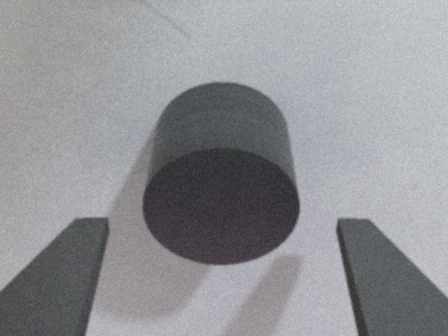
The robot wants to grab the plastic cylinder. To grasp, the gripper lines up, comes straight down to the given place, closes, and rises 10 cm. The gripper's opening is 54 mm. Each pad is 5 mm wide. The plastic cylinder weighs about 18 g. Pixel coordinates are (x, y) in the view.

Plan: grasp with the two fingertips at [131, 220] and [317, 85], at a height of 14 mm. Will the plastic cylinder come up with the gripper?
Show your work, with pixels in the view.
Way in: clear.
The fingers overlap it by 11 mm from their tips.
Width at the pads: 31 mm
Once gripped, the pads press on it about 10° from head-on.
Weight: about 18 g
Center of mass: [221, 172], 4 mm horizontally from the middle of where it's gripped
The pads can hold that.
Answer: Yes.
